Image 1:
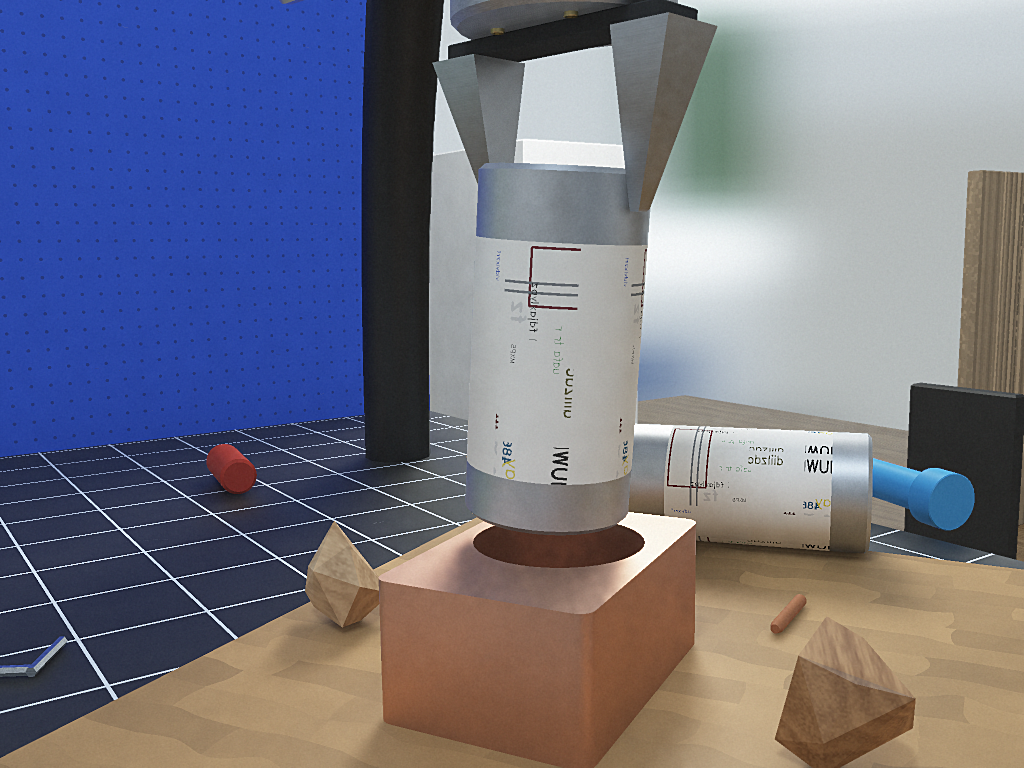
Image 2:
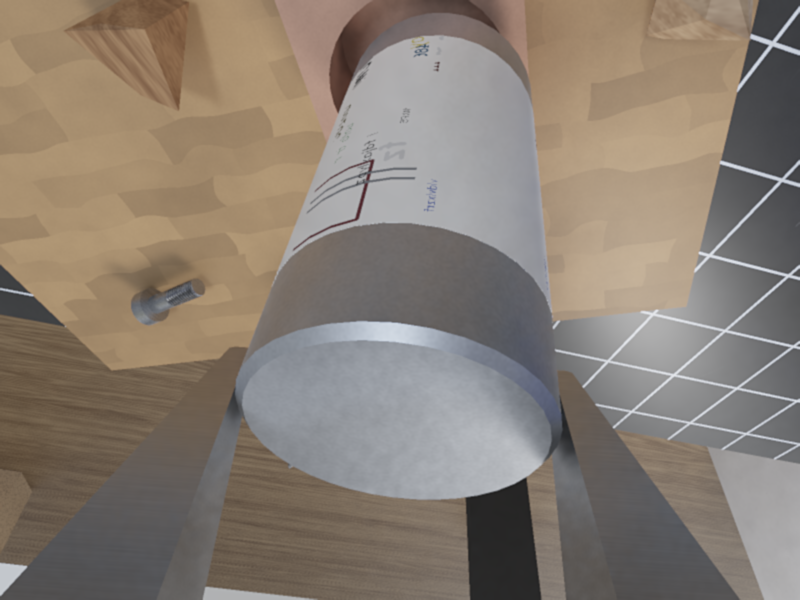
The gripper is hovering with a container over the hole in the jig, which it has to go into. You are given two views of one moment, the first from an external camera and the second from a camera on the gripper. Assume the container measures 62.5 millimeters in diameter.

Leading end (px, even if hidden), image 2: (439, 105)
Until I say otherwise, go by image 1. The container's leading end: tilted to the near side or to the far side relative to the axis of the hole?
Far side
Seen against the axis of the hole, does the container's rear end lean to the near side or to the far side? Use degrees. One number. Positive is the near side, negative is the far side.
3
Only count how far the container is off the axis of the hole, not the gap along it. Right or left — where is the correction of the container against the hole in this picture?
Right
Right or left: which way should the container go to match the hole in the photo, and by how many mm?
Right, 5 mm
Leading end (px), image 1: (546, 509)
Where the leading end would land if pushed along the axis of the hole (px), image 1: (546, 535)
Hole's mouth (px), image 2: (419, 86)
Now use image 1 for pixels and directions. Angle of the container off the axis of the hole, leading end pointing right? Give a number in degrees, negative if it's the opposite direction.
-4
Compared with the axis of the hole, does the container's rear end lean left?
No
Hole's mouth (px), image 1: (558, 540)
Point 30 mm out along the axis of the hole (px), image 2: (417, 129)
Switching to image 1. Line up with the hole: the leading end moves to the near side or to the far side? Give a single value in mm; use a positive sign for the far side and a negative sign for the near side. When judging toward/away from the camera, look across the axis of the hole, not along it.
-6
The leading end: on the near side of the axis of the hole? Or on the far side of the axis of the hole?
Far side
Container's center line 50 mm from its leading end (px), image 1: (553, 381)
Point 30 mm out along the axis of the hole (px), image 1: (558, 462)
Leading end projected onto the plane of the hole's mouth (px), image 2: (439, 91)
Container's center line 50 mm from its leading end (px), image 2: (427, 191)
